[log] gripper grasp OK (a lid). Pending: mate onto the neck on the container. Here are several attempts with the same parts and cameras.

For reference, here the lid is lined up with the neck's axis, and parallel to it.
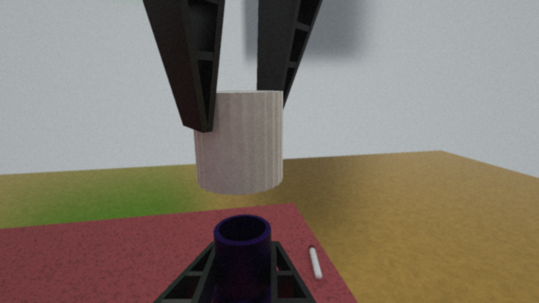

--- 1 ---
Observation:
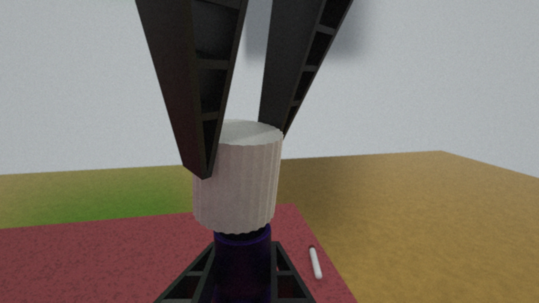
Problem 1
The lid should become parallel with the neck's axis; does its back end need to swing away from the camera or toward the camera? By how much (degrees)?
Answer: Away, 7 deg

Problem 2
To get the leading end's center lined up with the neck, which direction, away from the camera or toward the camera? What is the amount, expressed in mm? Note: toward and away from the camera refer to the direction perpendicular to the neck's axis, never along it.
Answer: Toward, 1.5 mm

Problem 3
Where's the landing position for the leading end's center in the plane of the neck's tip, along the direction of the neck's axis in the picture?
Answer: (235, 225)

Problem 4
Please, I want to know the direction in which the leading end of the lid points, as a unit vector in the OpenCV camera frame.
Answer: [-0.10, 0.93, 0.34]

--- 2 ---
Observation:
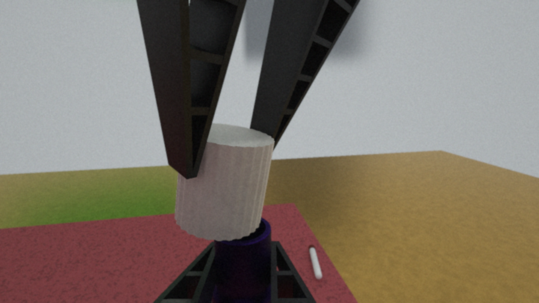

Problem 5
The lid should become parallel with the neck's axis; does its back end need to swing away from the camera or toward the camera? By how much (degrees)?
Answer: Away, 3 deg

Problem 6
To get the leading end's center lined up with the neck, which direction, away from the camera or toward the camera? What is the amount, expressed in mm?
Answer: Away, 1.5 mm

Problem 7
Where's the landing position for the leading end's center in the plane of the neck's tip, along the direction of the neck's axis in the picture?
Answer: (219, 232)

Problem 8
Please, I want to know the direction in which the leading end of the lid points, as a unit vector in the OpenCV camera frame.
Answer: [-0.17, 0.95, 0.26]

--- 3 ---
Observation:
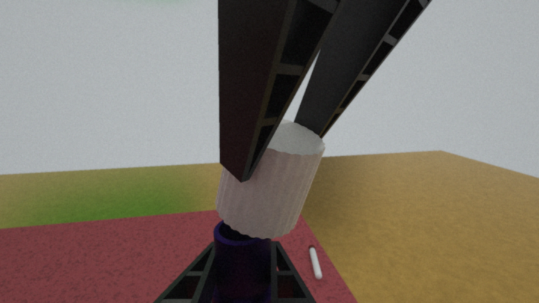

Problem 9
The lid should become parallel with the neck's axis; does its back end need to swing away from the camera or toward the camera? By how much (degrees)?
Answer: Away, 12 deg

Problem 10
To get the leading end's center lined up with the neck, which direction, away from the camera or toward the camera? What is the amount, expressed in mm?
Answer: Away, 2.2 mm

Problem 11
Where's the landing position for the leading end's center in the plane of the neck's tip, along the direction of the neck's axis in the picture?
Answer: (257, 230)

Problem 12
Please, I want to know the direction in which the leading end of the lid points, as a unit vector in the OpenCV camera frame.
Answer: [-0.26, 0.88, 0.40]

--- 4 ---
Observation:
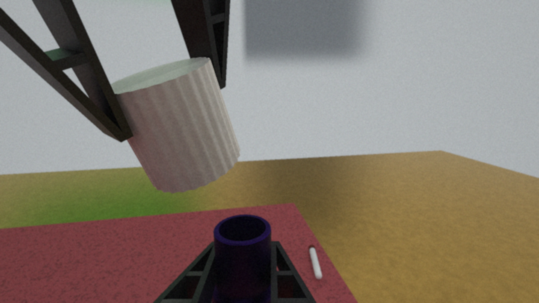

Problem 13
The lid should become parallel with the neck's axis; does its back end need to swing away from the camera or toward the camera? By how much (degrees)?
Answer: Away, 14 deg

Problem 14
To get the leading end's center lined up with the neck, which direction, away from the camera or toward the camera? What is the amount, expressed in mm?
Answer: Away, 1.5 mm

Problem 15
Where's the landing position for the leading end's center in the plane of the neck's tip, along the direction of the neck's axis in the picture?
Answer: (202, 234)

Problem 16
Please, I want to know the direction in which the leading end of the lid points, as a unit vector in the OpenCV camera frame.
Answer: [0.22, 0.84, 0.50]

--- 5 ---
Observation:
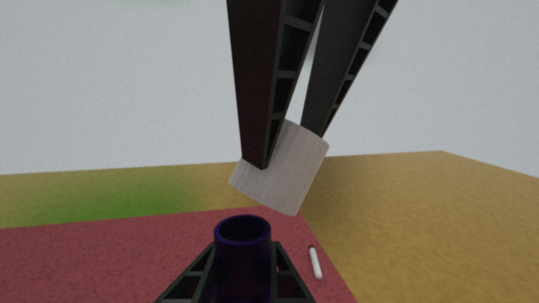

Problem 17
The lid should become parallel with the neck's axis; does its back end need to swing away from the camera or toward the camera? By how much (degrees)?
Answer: Toward, 15 deg

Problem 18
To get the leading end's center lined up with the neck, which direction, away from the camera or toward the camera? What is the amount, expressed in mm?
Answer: Toward, 7.1 mm

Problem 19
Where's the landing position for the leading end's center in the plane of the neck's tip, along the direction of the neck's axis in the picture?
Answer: (262, 216)

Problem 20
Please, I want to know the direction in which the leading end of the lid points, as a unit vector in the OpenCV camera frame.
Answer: [-0.45, 0.89, -0.06]

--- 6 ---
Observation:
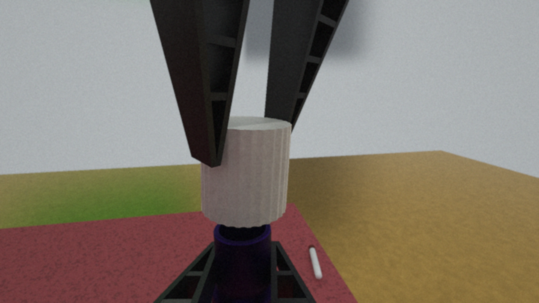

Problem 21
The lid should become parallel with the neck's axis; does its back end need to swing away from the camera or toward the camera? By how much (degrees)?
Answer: Away, 1 deg

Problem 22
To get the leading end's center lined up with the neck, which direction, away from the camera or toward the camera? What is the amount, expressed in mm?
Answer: Away, 1.6 mm

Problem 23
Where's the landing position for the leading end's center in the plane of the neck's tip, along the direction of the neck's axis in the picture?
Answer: (245, 230)

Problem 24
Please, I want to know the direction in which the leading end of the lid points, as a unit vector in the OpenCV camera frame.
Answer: [-0.05, 0.97, 0.25]

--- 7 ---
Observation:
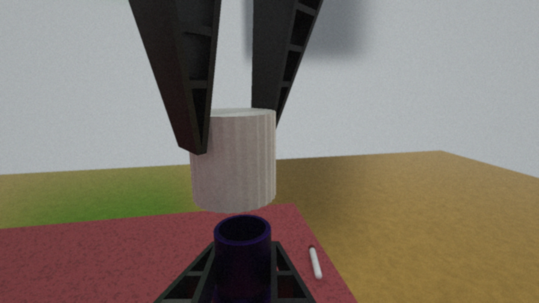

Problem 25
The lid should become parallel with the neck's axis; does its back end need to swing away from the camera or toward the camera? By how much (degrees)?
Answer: 0 deg

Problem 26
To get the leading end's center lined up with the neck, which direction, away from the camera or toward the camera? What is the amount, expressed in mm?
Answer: Toward, 1.4 mm

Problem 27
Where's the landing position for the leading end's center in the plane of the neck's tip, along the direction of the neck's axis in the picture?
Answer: (236, 225)

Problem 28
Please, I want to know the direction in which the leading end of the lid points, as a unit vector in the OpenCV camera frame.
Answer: [0.00, 0.97, 0.24]
